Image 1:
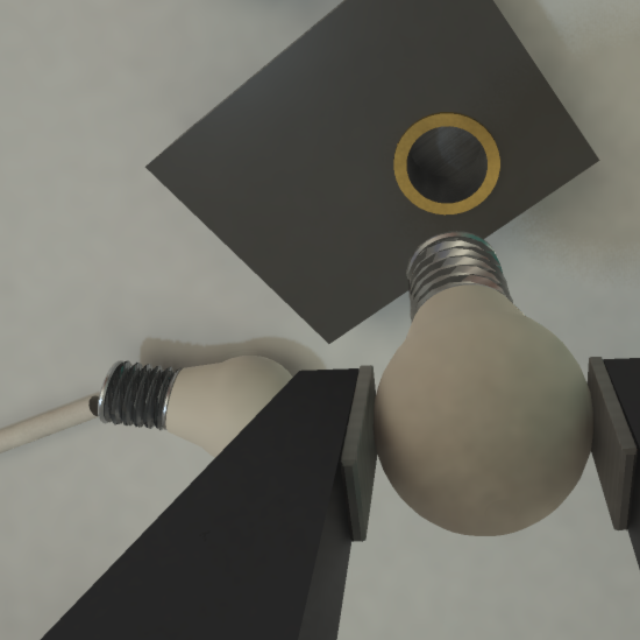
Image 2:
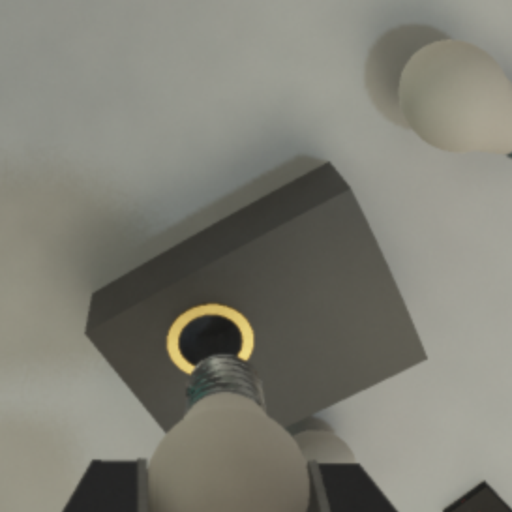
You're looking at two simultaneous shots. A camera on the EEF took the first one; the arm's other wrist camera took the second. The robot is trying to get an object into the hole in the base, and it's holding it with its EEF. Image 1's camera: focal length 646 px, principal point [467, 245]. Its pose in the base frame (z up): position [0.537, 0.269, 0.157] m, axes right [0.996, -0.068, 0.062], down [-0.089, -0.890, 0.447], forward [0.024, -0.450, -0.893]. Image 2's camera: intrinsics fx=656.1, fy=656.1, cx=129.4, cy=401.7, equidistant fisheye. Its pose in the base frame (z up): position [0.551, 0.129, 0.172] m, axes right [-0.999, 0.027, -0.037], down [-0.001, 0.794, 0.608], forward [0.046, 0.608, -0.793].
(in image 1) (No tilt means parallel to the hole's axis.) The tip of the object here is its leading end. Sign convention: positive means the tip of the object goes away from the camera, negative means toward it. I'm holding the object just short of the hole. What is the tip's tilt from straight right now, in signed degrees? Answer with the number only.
-5.5

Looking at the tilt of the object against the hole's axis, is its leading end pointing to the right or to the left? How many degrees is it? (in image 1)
left, 3.6 deg

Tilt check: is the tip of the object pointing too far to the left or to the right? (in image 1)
left

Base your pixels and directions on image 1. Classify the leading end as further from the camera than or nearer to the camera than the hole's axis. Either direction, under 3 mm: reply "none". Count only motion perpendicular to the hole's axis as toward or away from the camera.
further

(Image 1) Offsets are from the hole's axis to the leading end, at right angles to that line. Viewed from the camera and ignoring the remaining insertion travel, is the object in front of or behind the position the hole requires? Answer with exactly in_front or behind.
behind
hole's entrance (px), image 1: [447, 165]
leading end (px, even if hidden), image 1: [453, 269]
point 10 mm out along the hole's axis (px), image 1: [448, 182]
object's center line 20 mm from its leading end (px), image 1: [467, 341]
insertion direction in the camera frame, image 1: [-0.06, -0.45, 0.89]
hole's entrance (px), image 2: [210, 342]
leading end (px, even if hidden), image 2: [224, 386]
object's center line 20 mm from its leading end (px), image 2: [226, 438]
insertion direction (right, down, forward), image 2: [0.04, -0.61, 0.79]
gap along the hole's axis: 31.2 mm
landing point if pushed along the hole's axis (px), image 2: [214, 315]
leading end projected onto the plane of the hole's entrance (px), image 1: [447, 201]
